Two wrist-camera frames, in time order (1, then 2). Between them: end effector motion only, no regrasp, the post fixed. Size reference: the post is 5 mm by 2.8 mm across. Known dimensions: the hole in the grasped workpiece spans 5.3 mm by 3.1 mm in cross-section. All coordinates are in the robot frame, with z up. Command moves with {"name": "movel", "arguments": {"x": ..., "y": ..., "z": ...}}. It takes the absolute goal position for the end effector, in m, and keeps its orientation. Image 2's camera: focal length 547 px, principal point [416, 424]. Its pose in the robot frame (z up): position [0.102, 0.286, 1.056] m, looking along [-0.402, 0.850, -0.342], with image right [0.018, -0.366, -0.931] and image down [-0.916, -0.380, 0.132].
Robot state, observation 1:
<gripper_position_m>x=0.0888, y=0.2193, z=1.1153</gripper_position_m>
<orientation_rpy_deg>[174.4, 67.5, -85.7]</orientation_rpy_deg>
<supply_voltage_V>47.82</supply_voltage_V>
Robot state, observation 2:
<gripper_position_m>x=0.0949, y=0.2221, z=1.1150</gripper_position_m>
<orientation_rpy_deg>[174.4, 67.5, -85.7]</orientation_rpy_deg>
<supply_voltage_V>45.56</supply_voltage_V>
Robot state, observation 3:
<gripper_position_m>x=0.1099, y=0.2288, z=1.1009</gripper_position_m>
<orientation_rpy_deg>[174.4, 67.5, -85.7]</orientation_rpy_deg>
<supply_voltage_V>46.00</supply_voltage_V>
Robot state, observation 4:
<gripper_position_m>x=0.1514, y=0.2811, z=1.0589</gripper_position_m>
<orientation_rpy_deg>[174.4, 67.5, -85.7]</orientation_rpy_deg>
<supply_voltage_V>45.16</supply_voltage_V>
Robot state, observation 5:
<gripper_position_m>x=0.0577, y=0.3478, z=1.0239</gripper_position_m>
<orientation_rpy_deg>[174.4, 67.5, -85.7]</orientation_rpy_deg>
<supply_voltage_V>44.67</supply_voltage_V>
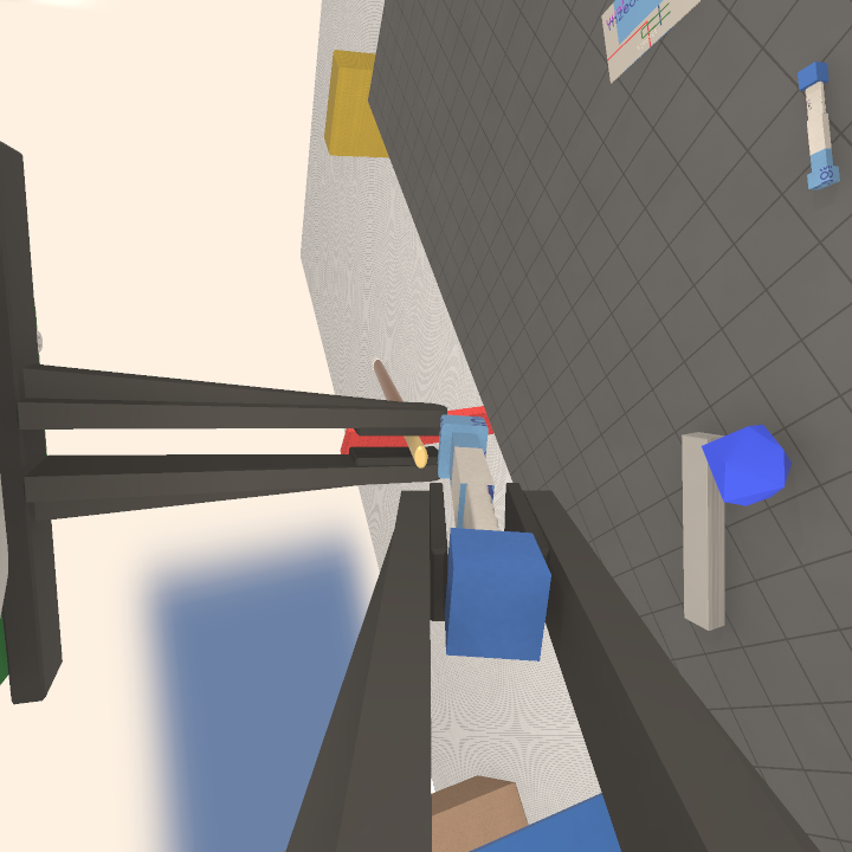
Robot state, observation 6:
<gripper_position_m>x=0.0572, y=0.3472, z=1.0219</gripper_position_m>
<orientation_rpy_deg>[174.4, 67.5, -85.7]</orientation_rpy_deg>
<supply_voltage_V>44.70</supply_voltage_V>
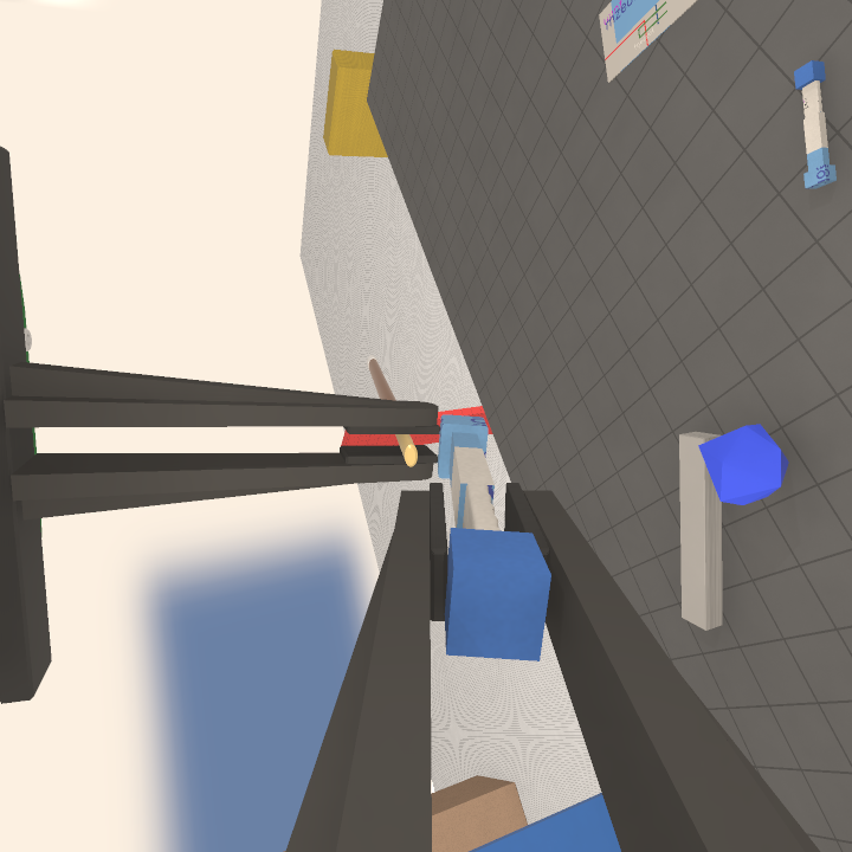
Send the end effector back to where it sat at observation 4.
{"name": "movel", "arguments": {"x": 0.1514, "y": 0.2811, "z": 1.0589}}
